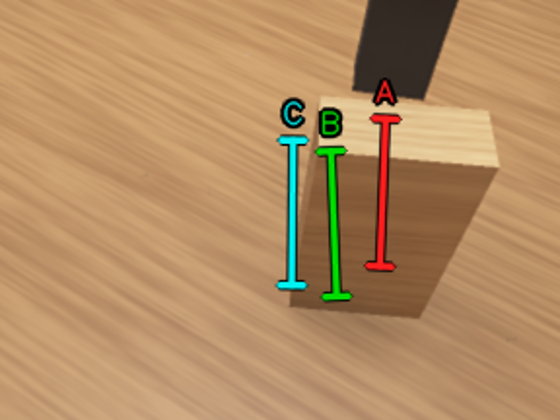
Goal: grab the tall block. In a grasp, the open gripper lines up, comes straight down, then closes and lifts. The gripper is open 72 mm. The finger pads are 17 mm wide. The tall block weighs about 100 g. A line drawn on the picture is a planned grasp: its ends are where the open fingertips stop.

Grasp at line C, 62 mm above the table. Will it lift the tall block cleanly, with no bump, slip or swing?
Yes
